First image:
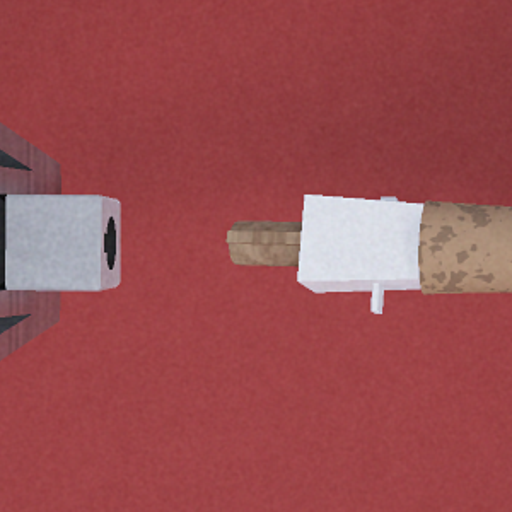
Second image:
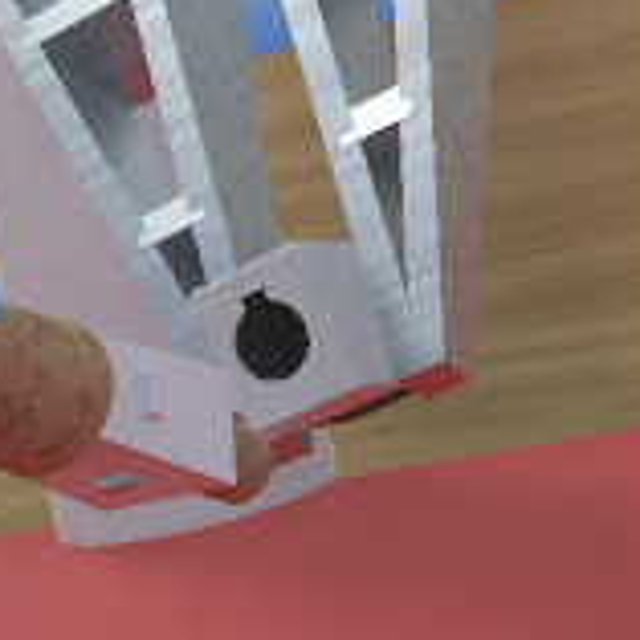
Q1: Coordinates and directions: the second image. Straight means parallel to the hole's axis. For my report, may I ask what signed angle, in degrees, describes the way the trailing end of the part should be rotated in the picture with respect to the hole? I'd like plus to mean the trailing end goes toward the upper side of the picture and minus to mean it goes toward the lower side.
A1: -16°
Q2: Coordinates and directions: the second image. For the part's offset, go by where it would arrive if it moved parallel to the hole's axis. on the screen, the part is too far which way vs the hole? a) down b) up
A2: a
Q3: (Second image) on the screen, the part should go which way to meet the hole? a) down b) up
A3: b
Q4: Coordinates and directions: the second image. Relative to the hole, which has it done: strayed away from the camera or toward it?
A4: toward
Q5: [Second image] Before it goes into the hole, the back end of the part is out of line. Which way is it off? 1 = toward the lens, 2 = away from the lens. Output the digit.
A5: 2
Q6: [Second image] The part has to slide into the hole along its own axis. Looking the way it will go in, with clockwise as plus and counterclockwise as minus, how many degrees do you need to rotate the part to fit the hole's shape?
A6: -12°
